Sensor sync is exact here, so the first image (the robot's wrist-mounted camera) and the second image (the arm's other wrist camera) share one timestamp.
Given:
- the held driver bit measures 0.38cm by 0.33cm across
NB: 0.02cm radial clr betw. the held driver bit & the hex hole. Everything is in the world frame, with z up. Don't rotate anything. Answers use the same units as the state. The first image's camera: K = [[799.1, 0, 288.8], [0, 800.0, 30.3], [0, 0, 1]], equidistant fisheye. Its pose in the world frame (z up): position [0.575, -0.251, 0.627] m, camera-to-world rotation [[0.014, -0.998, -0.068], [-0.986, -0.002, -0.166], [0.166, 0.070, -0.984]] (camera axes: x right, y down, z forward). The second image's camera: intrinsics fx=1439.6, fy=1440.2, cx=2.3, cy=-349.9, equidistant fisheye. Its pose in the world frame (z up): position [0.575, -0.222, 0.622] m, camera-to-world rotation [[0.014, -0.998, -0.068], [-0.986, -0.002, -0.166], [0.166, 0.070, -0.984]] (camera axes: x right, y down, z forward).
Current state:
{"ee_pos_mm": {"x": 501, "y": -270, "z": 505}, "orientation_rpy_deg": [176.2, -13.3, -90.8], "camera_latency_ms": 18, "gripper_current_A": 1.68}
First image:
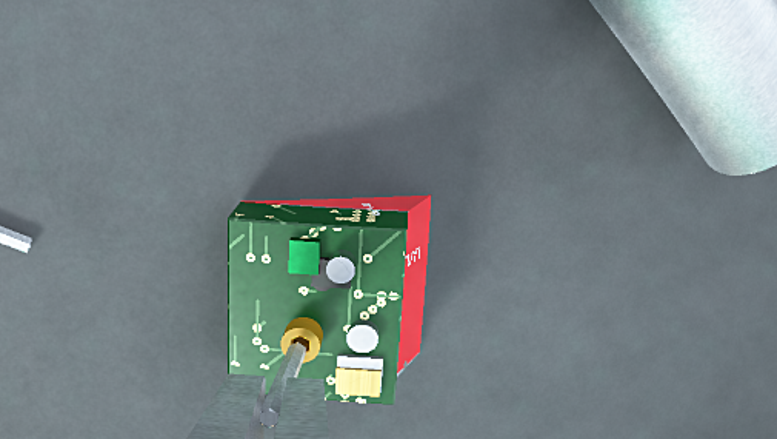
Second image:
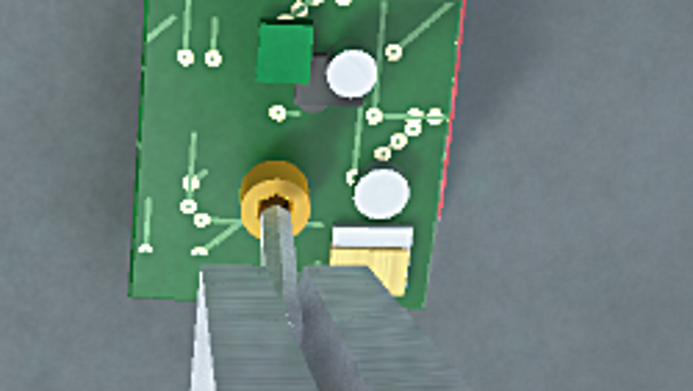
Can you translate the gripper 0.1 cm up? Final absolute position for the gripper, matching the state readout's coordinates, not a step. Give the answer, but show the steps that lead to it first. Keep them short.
Now at {"x": 501, "y": -270, "z": 505}
Move by {"x": 0, "y": 0, "z": 1}
x: 501 + 0 = 501
y: -270 + 0 = -270
z: 505 + 1 = 506
Answer: {"x": 501, "y": -270, "z": 506}

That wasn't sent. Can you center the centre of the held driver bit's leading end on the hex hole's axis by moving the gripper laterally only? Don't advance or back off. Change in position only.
{"x": -1, "y": 0, "z": 0}
